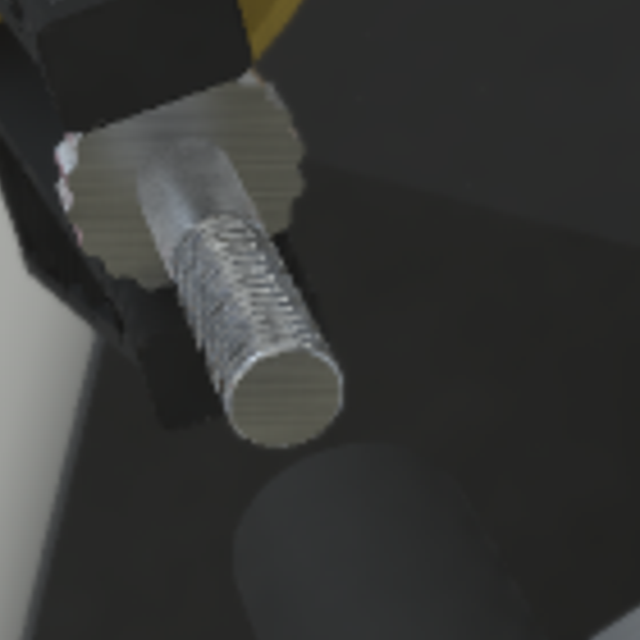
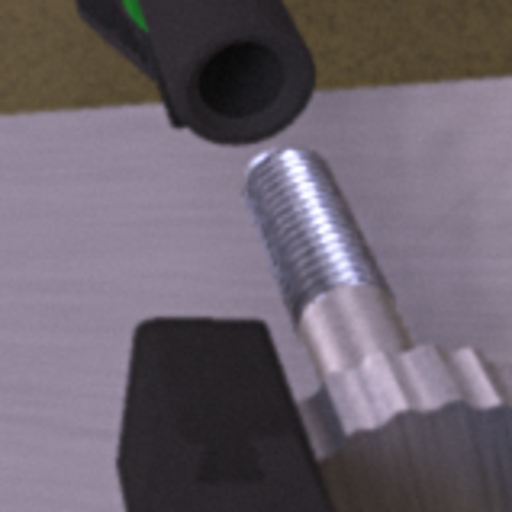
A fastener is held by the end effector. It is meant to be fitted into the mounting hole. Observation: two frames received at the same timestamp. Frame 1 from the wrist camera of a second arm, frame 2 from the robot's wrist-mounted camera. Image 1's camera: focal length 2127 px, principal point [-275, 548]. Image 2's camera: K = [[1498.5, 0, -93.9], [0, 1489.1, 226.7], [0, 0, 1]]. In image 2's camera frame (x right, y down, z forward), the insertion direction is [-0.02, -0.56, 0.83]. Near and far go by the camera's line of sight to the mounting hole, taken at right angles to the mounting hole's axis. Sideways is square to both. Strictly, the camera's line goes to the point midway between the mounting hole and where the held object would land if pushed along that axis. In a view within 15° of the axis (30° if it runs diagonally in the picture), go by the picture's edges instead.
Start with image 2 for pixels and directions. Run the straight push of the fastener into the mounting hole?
Yes. It's lined up and straight, so slide it straight in.
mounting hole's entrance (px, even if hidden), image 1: [349, 540]
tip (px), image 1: [285, 399]
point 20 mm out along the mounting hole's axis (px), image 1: [273, 378]
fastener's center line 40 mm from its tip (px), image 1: [174, 161]
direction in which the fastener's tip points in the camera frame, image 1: [0.01, 0.55, -0.84]
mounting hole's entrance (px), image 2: [244, 87]
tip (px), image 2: [284, 180]
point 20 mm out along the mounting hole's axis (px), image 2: [293, 197]
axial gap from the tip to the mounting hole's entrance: 17.0 mm
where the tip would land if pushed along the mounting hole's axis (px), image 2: [244, 88]
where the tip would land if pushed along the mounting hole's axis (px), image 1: [351, 539]
